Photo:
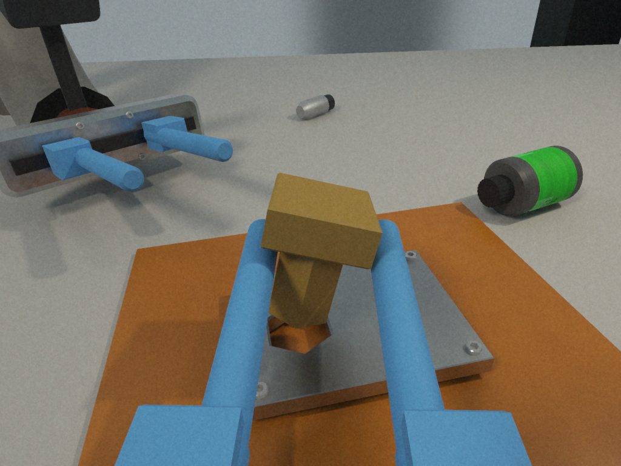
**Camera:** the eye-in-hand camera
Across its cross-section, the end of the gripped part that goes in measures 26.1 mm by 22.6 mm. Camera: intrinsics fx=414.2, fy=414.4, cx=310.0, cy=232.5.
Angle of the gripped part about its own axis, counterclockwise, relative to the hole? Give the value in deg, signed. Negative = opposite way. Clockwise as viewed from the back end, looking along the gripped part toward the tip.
-12

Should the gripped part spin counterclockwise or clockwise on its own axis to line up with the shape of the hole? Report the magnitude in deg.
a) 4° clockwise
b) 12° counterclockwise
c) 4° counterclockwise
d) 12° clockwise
b

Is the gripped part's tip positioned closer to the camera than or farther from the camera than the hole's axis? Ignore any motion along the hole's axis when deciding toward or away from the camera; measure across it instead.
Closer

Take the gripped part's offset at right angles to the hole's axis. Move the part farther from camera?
Yes

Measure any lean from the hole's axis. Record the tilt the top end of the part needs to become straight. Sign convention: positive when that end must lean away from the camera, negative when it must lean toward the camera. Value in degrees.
-6°

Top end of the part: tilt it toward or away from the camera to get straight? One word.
toward
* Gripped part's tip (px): (297, 309)
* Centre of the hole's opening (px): (298, 326)
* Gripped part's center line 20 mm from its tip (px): (308, 266)
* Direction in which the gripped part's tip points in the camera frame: [-0.21, 0.88, 0.42]

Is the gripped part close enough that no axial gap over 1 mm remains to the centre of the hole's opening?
No
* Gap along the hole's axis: 13.3 mm
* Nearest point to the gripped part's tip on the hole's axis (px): (296, 302)
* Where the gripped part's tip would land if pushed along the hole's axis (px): (299, 332)
